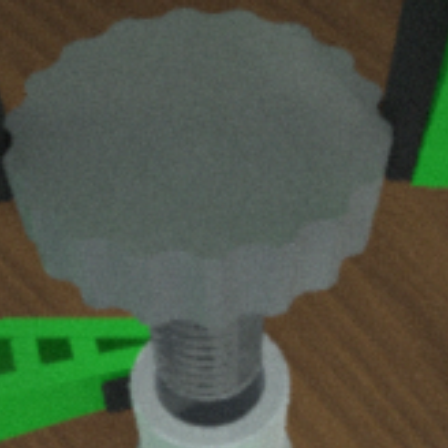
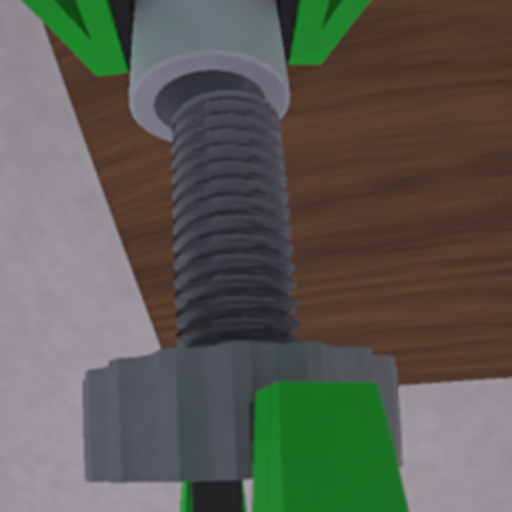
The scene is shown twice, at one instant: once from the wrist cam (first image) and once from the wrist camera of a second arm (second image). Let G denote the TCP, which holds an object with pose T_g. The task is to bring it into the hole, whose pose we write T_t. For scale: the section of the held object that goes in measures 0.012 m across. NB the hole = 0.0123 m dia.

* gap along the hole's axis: 2.1 mm

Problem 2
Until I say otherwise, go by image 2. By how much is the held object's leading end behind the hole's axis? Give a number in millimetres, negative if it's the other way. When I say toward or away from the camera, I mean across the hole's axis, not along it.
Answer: 0.3
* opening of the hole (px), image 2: (209, 105)
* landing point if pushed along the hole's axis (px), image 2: (224, 106)
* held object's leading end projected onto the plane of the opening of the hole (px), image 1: (208, 366)
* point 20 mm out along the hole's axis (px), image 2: (217, 267)

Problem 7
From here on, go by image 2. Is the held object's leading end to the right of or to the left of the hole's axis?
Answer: right

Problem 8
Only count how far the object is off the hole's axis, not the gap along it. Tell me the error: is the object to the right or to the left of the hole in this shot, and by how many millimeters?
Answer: To the right, 1.6 millimeters
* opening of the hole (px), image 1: (209, 379)
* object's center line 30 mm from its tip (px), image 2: (240, 391)
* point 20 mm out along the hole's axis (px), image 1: (204, 276)
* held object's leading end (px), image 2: (225, 121)

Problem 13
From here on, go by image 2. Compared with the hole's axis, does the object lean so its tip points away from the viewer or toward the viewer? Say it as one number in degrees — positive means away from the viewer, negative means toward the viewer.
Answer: 0

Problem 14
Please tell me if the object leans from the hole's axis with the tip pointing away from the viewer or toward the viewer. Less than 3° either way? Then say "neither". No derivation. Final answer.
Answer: neither
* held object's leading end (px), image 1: (208, 357)

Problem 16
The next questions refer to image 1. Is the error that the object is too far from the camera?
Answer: Yes

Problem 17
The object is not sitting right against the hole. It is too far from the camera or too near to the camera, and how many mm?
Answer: Too far from the camera, by 1.6 mm.
